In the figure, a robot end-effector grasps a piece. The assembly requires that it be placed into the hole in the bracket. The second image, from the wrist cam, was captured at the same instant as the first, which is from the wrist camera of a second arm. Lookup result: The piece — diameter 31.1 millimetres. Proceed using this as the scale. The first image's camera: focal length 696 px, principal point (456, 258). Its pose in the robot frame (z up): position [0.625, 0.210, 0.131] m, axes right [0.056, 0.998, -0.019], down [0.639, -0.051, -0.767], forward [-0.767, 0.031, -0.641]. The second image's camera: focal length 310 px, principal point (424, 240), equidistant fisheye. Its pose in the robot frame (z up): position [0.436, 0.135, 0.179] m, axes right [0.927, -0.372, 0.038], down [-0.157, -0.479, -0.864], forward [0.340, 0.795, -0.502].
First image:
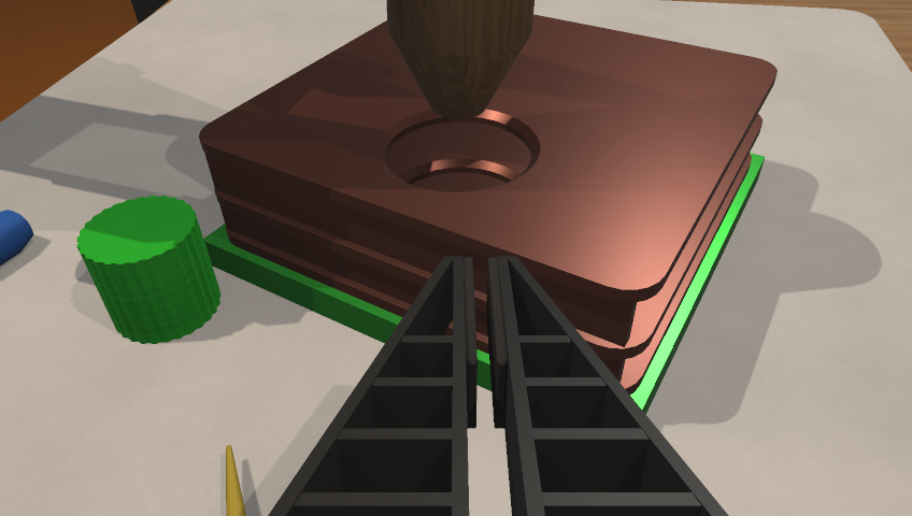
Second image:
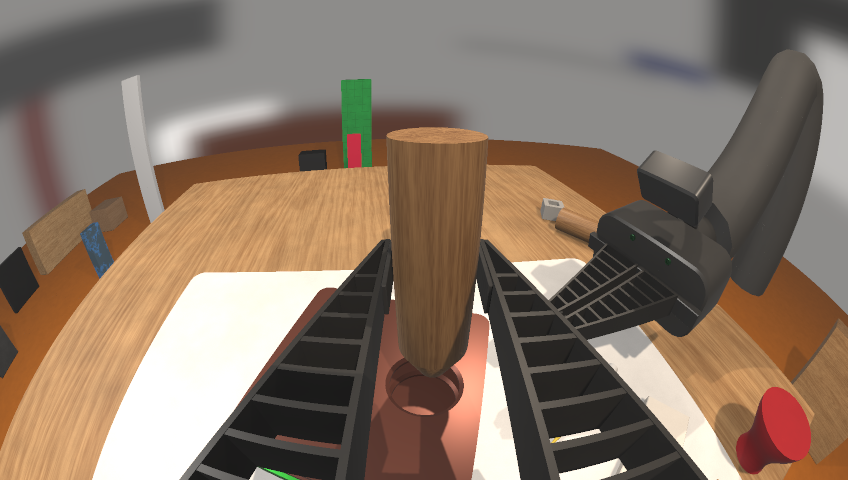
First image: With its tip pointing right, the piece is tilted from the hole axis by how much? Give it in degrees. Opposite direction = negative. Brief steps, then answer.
Tip at (458, 106)
20 mm back along its center line: (460, 20)
If it were straight, that would be at (456, 21)
The difference has a component of 3.6 px right
At about 4.68 px/mm, that's 3.6 / 4.68 = 0.8 mm
Its top leans asin(0.8 / 20) = 2° that way, so its tip points left
Answer: -2
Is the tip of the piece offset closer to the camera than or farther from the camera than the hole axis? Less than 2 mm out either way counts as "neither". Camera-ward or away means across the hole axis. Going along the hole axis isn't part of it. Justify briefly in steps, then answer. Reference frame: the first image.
The first image: tip at (458, 106), hole at (458, 145)
The second image: tip at (432, 367), hole at (424, 383)
Let g be the gap along the axis, d the offset away from the first image's camera, and s the offset to the right in the first image
s ≈ 0.2 mm
In the first image it looks 9.1 mm out along the axis: 0.86 g + 0.51 d = 9.1
In the second image it looks 3.2 mm across the axis (right is positive): -0.92 d - 0.38 s = 3.2
Solving: g = 12.7 mm, d = -3.6 mm
Answer: closer
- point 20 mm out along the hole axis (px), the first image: (456, 69)
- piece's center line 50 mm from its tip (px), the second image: (434, 286)
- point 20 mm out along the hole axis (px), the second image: (426, 360)
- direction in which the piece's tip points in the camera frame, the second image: [0.00, 0.88, 0.48]
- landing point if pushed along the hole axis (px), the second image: (431, 381)
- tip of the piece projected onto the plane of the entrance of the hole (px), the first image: (459, 153)
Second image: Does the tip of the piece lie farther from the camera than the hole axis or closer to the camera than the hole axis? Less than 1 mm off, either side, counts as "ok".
farther
